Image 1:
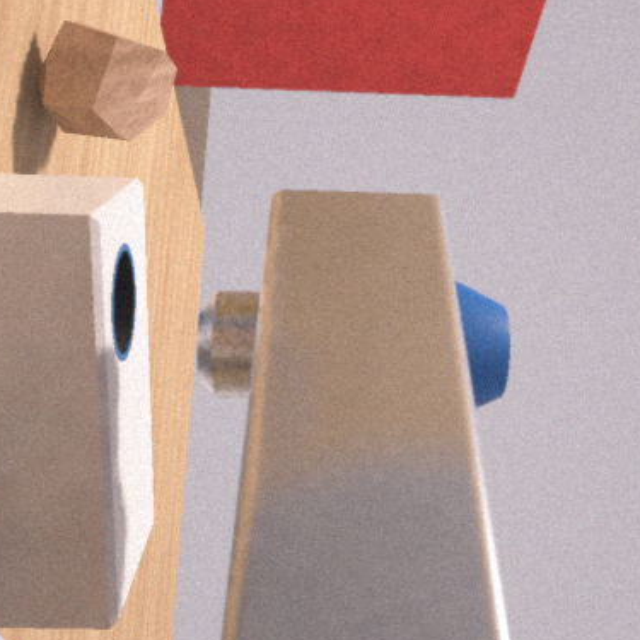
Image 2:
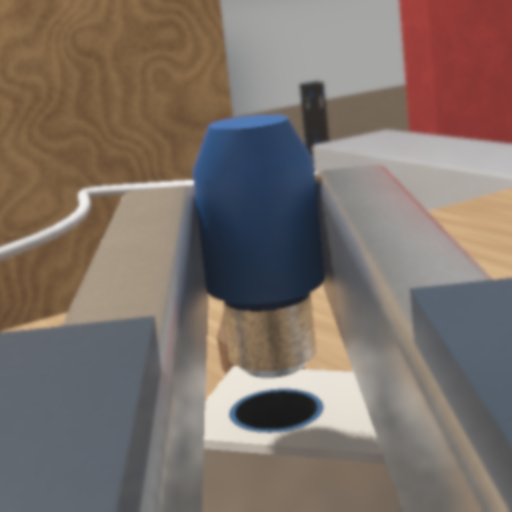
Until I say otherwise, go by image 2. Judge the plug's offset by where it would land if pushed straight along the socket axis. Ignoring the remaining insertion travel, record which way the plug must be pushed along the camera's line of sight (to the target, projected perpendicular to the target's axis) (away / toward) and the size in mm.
Away, 8 mm

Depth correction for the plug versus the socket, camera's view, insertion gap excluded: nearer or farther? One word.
farther
